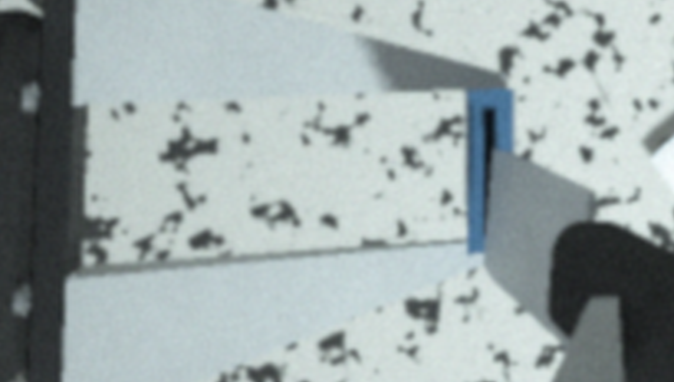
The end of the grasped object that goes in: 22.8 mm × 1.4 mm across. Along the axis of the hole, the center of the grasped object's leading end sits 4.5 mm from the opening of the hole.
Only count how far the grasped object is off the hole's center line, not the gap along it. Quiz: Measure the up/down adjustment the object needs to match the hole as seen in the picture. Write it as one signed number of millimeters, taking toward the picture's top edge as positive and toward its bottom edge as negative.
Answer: +6.4 mm
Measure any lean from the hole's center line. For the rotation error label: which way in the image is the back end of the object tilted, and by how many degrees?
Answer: Right, 13.8°
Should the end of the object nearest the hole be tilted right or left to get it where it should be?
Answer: right
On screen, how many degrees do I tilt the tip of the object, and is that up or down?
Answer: 4.0°, down
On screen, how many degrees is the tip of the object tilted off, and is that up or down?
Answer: 4.0°, up
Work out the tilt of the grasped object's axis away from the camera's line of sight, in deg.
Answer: 17.9 degrees
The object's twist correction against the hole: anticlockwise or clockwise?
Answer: The twist correction is anticlockwise.
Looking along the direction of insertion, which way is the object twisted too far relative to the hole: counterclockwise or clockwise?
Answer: clockwise
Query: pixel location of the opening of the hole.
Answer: [490, 170]
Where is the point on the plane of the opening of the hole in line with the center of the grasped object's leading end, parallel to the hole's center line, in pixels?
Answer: [489, 204]
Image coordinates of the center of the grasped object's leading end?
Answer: [490, 207]
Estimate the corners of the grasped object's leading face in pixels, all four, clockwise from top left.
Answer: [493, 150], [497, 151], [487, 264], [483, 264]
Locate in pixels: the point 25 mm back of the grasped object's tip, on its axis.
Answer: [528, 233]
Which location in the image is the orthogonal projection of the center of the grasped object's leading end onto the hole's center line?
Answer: [490, 172]
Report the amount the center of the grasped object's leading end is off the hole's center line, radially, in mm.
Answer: 6.4 mm
